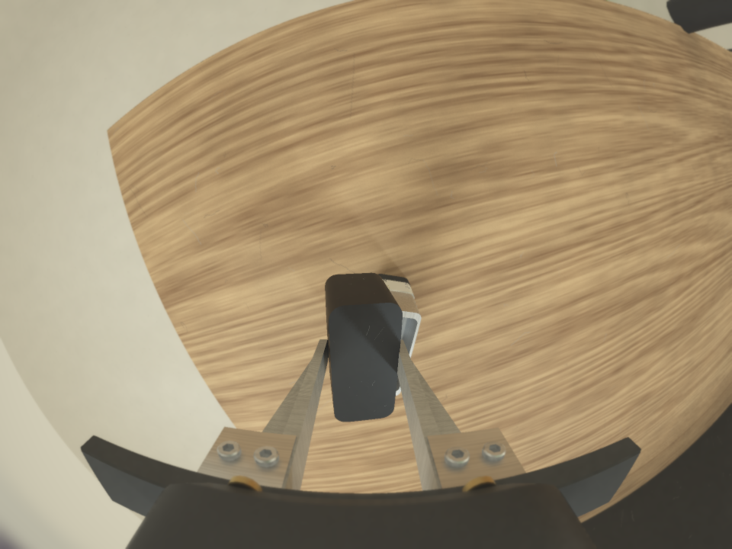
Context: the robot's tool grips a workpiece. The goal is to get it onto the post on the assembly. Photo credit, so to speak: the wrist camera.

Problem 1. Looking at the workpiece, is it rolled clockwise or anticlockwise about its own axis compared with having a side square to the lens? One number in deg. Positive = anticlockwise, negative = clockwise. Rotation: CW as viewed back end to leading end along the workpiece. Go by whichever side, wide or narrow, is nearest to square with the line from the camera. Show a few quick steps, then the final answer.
Across its leading end, its midline runs from (327, 331) to (381, 328)
Square to the camera, that would run from (327, 337) to (380, 323)
So it's rolled about 13° clockwise
Final answer: -13
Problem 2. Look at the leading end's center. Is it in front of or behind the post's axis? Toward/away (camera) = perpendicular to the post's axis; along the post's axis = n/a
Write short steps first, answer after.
Leading end at (354, 330), post at (390, 356)
Gap along the axis ≈ 3.0 mm
Pushed straight on, it lands at (354, 327)
Its miss has a component of 30.6 px toward the viewer
Scale that way ≈ 1.82 px/mm
Offset = 30.6 / 1.82 = 16.8 mm
Final answer: in front
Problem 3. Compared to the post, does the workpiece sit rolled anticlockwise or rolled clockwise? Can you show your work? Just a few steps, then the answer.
Across its leading end, its midline runs from (327, 331) to (381, 328)
Matched to the post, that would run from (327, 328) to (380, 331)
So it's rolled about 9° anticlockwise
Final answer: anticlockwise
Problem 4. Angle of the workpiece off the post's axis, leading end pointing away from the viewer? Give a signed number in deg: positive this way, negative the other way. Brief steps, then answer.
If it were straight, the workpiece would be seen about 29° from end-on
It's seen about 31° from end-on
Its back end leans 31 - 29 = 2° away from the viewer, so its leading end points toward the viewer
Final answer: -2
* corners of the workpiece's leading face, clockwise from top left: (324, 274), (383, 271), (379, 374), (329, 378)
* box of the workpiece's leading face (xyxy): [324, 271, 383, 378]
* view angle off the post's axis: 34°
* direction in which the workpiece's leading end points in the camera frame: [-0.15, -0.34, 0.93]
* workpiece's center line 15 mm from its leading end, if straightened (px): (352, 347)
